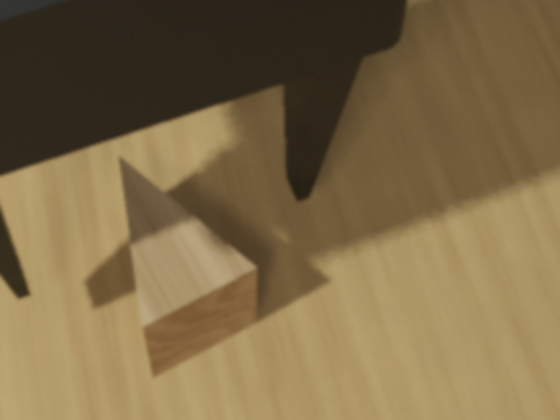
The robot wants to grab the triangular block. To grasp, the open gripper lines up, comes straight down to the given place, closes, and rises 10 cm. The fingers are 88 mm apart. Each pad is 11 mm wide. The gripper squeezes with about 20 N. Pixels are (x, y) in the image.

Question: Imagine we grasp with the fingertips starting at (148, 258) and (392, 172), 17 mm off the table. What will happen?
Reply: A finger hits the triangular block on the way in.
